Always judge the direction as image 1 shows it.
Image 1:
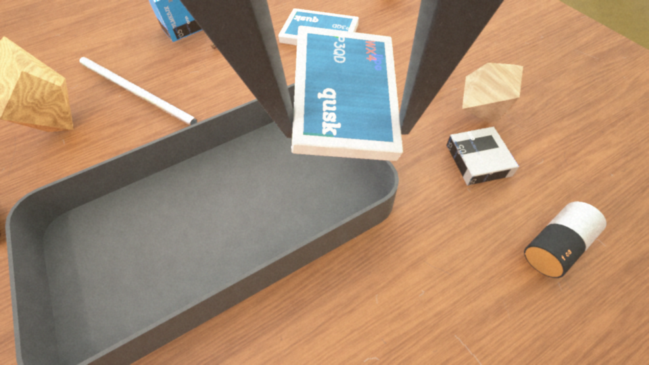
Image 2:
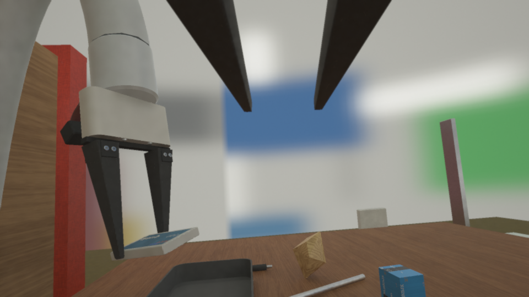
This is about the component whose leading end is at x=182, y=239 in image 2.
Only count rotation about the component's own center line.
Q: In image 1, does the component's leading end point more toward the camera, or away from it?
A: away

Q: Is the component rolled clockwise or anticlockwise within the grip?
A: clockwise
